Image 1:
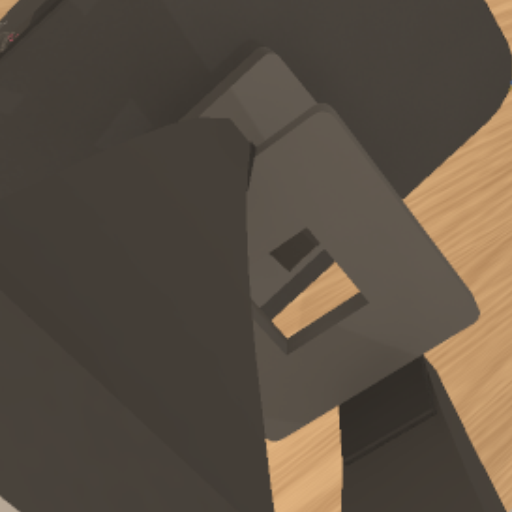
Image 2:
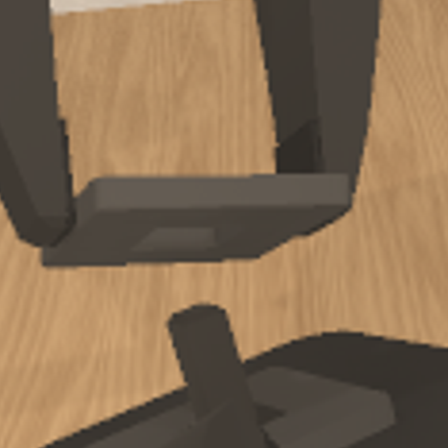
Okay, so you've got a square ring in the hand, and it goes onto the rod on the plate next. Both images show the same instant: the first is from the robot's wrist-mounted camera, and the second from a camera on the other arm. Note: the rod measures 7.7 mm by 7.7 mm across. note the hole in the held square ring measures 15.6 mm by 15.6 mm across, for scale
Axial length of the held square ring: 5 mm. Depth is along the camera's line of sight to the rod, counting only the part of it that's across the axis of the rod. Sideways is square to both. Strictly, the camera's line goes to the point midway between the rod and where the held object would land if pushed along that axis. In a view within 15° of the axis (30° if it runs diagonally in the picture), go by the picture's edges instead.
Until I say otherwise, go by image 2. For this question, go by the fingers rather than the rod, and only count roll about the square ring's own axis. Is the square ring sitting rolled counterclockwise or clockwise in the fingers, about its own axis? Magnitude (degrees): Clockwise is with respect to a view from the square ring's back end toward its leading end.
0°
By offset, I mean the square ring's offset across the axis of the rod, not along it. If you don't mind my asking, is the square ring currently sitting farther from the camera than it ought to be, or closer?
farther
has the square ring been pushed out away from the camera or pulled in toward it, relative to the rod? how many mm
pushed out away from the camera, 3.5 mm
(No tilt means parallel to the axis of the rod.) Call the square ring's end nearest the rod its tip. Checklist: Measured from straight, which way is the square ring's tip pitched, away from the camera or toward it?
The tip is pitched 20° toward the camera.
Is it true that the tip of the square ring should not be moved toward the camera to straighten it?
Yes
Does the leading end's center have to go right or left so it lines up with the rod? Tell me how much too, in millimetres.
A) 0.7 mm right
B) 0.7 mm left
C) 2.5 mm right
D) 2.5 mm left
D
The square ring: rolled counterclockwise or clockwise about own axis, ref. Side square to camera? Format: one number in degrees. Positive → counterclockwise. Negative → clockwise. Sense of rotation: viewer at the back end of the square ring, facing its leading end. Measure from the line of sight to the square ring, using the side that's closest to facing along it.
20
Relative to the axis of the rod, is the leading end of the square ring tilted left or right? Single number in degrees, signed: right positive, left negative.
-11
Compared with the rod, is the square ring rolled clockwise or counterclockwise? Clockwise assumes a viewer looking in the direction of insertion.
clockwise
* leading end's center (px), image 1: [296, 278]
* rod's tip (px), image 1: [295, 248]
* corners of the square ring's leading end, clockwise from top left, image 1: [107, 255], [324, 96], [478, 300], [273, 426]
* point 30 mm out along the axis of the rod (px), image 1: [376, 355]
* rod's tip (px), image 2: [193, 309]
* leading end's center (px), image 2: [187, 238]
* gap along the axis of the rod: 10.6 mm
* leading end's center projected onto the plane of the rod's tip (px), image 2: [206, 300]
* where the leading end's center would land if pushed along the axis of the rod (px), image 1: [273, 245]
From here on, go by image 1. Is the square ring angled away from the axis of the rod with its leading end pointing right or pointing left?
right
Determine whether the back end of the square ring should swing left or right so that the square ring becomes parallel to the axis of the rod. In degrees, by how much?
16° right
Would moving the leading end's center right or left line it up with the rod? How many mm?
2.8 mm right
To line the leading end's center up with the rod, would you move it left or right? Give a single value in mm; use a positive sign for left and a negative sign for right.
-2.8
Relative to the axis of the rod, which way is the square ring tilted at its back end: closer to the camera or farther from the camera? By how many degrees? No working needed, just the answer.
16° closer
